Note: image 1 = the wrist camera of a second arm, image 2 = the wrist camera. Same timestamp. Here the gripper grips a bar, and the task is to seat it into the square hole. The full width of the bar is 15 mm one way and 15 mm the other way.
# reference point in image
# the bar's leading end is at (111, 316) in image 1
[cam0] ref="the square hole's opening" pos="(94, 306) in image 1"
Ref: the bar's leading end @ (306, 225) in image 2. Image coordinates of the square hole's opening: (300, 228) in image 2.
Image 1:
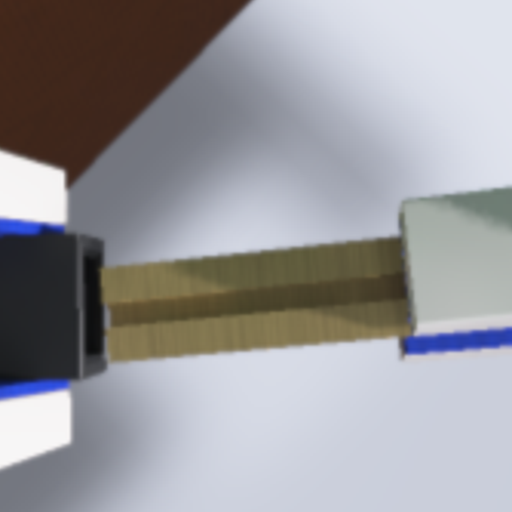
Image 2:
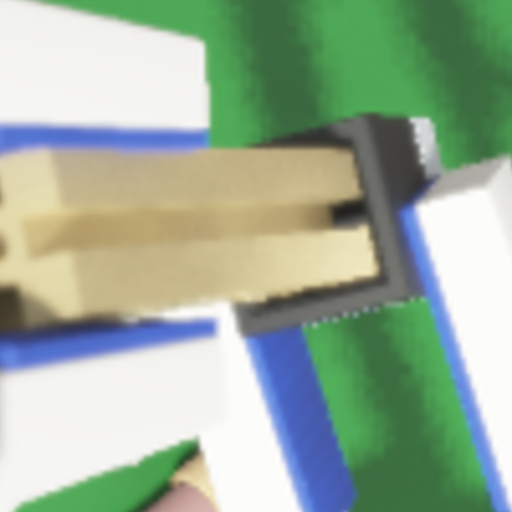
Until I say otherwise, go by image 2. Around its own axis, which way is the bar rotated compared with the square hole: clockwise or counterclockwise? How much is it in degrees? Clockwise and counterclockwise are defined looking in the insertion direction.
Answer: Clockwise, 2°
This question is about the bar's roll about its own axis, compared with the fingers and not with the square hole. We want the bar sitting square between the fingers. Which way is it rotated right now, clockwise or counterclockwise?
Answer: Right now it's rotated counterclockwise, by 8°.
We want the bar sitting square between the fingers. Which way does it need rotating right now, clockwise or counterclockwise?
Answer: It needs rotating clockwise, by 8°.
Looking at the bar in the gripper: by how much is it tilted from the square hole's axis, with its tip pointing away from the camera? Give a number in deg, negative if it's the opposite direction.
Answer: -4
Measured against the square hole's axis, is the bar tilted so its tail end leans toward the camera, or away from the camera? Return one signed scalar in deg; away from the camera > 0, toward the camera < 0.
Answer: 4
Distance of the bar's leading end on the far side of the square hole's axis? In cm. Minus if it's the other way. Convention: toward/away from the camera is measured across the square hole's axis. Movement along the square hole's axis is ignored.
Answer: -0.17
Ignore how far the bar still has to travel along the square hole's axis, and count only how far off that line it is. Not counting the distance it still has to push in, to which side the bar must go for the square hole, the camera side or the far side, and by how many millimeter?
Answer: To the far side, 1.7 mm.
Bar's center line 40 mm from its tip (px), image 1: (366, 291)
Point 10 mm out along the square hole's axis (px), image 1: (155, 304)
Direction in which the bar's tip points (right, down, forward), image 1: [-0.97, 0.10, 0.23]
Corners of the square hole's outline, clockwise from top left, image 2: (223, 180), (346, 145), (379, 277), (254, 309)
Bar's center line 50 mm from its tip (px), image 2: (111, 238)
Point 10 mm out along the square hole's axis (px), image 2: (273, 230)
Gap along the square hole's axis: 0.29 cm
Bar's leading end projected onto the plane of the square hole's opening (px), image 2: (313, 224)
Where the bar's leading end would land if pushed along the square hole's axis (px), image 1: (94, 317)
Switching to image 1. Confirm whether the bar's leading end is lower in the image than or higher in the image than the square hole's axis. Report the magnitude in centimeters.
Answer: Lower, 0.18 cm
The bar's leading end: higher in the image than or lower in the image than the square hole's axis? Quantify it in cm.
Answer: Lower, 0.18 cm
